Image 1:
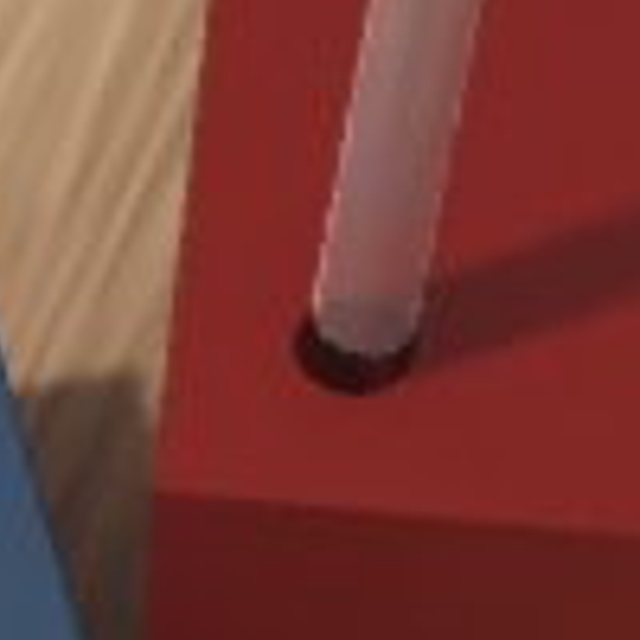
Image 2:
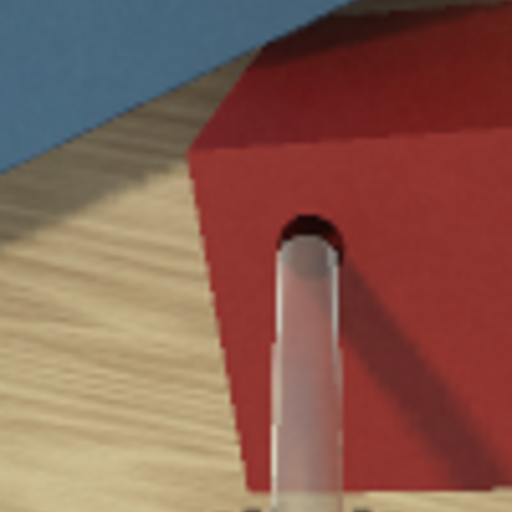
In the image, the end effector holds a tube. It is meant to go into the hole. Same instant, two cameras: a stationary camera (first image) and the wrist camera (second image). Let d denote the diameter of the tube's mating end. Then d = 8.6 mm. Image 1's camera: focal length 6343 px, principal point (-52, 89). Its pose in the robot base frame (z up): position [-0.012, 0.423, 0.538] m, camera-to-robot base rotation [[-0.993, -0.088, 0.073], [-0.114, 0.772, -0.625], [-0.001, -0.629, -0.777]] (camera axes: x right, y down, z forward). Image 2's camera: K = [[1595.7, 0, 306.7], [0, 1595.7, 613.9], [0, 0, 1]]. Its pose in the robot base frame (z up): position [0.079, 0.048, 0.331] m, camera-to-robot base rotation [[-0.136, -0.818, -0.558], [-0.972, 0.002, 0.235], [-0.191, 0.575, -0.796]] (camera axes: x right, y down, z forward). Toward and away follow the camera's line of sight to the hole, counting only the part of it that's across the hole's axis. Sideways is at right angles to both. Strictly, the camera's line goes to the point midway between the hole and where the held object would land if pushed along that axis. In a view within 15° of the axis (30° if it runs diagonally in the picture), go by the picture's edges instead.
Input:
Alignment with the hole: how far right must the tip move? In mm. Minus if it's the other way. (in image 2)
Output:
-0.2
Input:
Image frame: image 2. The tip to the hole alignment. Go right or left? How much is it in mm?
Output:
Left, 0.2 mm
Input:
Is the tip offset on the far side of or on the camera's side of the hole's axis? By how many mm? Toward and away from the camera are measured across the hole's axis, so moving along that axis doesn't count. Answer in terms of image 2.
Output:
Far side, 0.4 mm
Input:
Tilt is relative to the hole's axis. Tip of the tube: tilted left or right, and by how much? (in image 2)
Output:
Left by 11°
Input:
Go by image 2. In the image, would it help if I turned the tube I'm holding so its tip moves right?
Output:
Yes
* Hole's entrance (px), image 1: (354, 346)
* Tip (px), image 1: (362, 323)
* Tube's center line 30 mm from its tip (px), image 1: (415, 52)
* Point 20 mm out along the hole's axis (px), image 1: (366, 200)
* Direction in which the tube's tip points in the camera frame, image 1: [-0.10, 0.75, 0.65]
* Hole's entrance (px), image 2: (311, 247)
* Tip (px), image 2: (307, 259)
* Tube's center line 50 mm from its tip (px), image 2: (307, 445)
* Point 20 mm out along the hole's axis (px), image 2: (283, 303)
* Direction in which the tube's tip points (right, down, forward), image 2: [0.00, -0.63, 0.78]
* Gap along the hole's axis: 3.4 mm
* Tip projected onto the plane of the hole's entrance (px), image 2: (311, 250)
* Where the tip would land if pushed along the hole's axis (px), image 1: (360, 347)
